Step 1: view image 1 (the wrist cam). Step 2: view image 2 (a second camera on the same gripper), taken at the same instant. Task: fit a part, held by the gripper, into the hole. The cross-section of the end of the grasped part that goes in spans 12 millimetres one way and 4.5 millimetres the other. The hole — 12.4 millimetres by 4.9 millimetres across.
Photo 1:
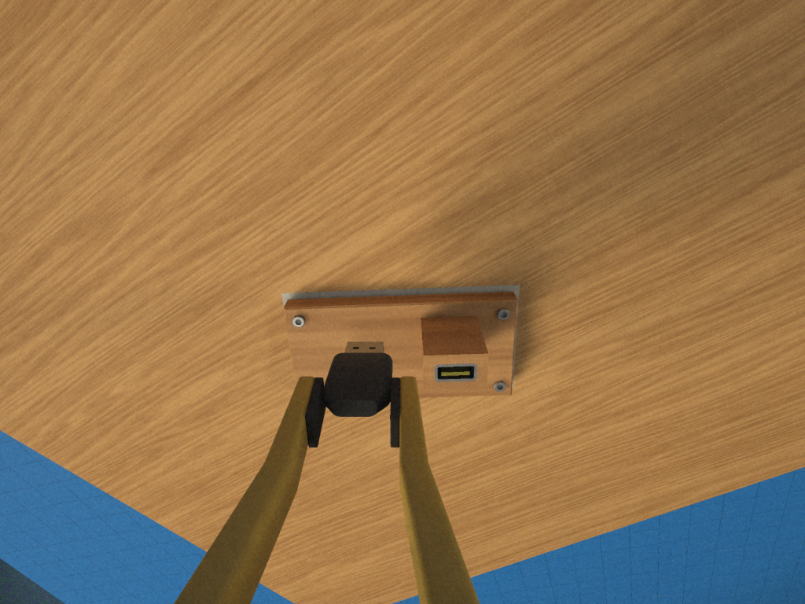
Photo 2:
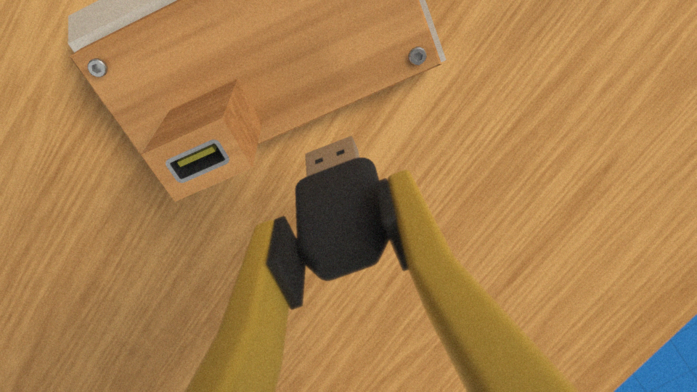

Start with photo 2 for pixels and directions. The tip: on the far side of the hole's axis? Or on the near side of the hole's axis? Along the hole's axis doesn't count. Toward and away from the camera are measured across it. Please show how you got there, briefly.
Photo 2: tip at (331,151), hole at (197,161)
Photo 1: tip at (365,347), hole at (455,372)
Let g be the gap along the axis, d the offset away from photo 2's camera, and s the offset to the right in photo 2
s ≈ 30.6 mm
In photo 2 it looks -14.1 mm out along the axis: 0.48 g + 0.85 d - 0.21 s = -14.1
In photo 1 it looks -13.1 mm out along the axis: 0.54 g - 0.58 d - 0.61 s = -13.1
Solving: g = 0.4 mm, d = -9.2 mm
Answer: Near side

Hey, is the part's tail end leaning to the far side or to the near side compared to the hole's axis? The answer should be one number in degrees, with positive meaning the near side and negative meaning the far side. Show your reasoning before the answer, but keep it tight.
If it were straight, the part would be seen about 25° from end-on
It's seen about 31° from end-on
Its tail end leans 31 - 25 = 6° to the far side, so its tip points to the near side
Answer: -6

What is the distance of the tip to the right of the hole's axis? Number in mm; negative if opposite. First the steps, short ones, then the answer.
Tip at (331,151), hole at (197,161)
Gap along the axis ≈ 0.4 mm
Pushed straight in, it lands at (331,150)
Its miss has a component of 130.0 px right
Scale that way ≈ 4.26 px/mm
Offset = 130.0 / 4.26 = 30.5 mm
Answer: +30.5

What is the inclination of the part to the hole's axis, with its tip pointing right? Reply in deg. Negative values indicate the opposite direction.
-4

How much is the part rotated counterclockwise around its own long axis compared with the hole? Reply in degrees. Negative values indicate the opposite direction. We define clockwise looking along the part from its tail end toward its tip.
-2

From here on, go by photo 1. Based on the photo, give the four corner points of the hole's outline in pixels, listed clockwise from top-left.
(437,367), (474,365), (474,378), (437,379)

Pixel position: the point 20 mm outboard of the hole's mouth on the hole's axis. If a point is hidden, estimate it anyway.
(462,408)

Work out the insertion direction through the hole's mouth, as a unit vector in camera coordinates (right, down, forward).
[0.00, -0.40, 0.91]

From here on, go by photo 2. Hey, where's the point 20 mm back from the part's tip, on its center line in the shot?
(338,201)

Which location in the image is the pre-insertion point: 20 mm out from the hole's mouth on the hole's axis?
(179,204)

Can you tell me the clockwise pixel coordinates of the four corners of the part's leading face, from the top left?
(304,153), (351,134), (358,150), (312,167)

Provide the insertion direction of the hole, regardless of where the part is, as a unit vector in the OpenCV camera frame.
[-0.06, -0.50, 0.86]

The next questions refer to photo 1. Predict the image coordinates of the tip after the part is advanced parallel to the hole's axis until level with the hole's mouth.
(365,347)
